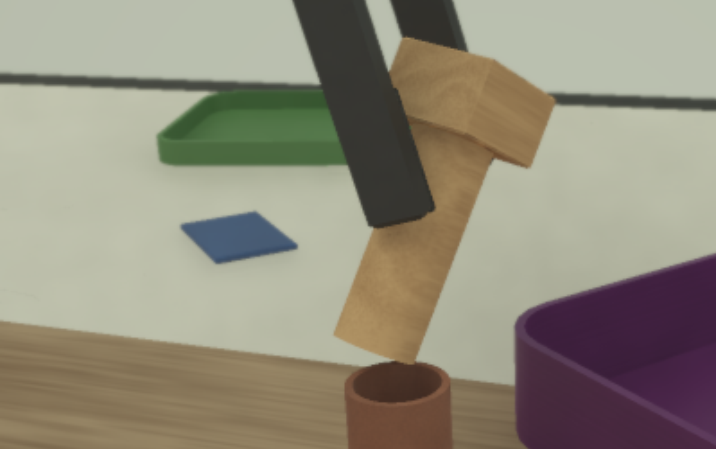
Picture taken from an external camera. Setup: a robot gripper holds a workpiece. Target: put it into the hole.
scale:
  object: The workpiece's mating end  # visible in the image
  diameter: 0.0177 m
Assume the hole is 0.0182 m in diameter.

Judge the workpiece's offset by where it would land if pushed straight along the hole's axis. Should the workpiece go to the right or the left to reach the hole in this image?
The right

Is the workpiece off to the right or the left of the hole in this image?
The left

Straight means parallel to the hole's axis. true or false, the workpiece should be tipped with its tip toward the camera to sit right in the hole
false

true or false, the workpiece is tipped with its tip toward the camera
true

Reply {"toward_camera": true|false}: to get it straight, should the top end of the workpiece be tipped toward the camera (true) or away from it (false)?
{"toward_camera": true}

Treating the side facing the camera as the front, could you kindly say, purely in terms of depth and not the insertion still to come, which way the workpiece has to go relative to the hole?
Toward the front

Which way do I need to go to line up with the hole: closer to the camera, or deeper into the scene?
Closer to the camera.

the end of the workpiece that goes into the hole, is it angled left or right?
left

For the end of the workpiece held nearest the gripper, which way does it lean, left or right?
right

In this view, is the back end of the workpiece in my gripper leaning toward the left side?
No
